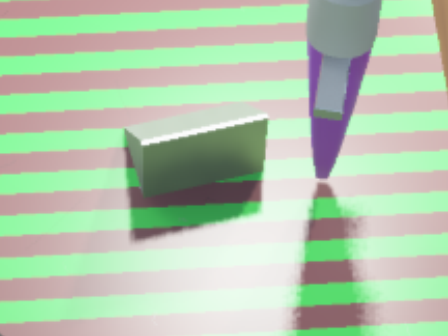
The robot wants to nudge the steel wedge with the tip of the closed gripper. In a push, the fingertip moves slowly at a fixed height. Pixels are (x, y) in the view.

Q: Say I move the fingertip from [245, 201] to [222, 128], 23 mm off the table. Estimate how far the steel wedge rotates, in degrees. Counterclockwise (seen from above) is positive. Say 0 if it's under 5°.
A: 33

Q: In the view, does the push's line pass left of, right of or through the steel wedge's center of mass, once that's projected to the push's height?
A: Right of it

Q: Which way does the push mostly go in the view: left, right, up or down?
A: up
